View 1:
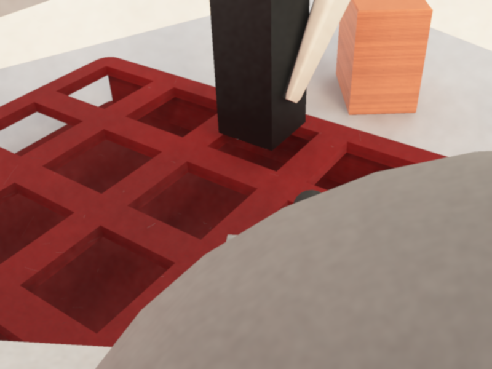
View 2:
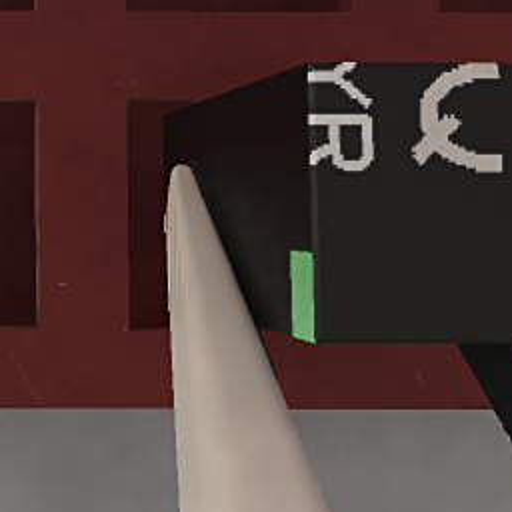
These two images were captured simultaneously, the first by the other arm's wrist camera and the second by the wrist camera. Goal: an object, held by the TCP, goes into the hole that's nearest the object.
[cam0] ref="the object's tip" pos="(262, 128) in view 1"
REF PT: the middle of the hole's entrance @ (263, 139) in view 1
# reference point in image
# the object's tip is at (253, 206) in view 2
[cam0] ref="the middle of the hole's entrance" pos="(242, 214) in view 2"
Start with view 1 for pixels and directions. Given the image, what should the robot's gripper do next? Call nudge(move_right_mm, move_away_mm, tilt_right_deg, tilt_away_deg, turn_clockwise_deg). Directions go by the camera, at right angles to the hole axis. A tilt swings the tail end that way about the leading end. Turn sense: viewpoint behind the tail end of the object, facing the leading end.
nudge(0.5, 1.0, 0, 0, 0)
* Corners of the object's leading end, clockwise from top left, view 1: (220, 133), (254, 107), (303, 123), (271, 151)
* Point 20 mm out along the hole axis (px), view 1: (263, 92)
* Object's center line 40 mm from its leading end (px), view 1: (260, 25)
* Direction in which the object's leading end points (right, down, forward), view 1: [0.03, 0.80, 0.60]
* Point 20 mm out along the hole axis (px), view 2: (288, 215)
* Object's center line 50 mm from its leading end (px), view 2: (407, 202)
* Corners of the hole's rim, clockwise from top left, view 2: (126, 98), (354, 99), (360, 331), (129, 330)
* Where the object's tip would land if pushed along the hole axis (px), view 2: (241, 206)
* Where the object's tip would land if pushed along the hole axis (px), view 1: (262, 140)
